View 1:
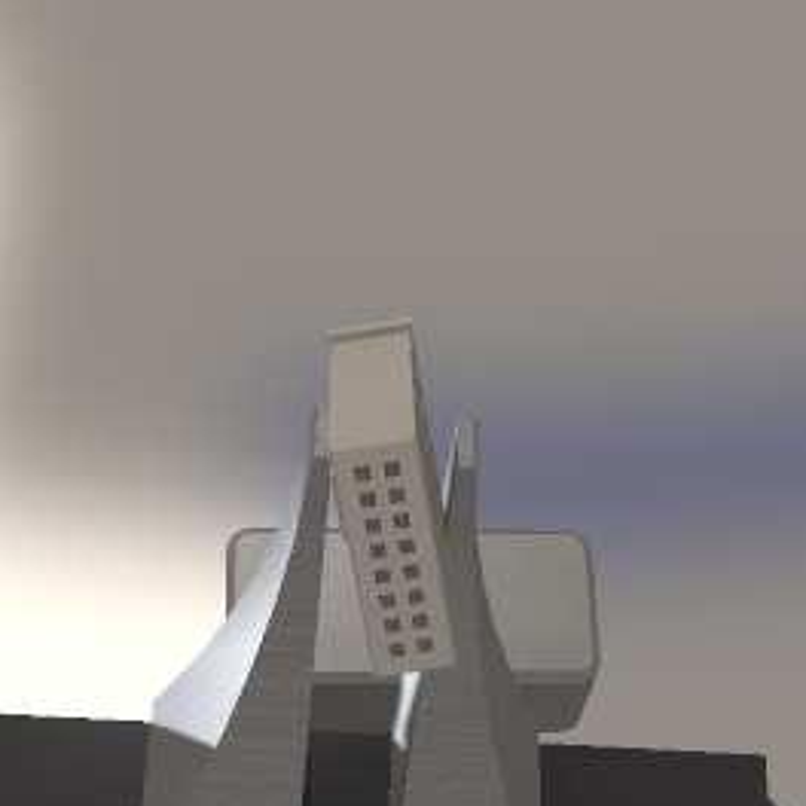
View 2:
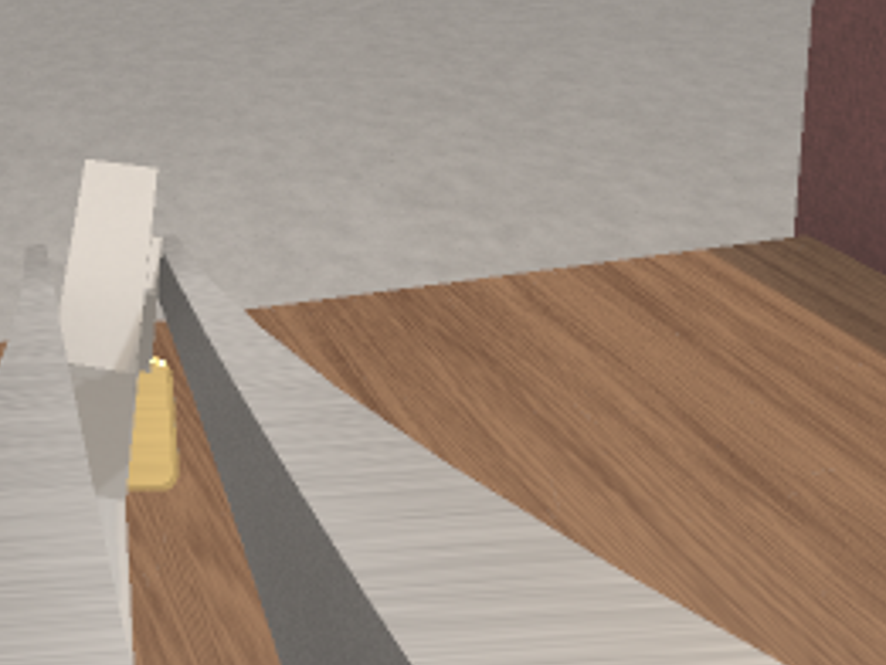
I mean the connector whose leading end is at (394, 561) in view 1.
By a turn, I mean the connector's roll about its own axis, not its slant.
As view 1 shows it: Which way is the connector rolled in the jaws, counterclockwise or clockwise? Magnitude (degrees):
14 degrees counterclockwise
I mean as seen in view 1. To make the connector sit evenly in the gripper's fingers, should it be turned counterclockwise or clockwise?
clockwise
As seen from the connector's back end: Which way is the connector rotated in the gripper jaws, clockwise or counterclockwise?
clockwise
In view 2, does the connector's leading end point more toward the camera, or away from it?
away
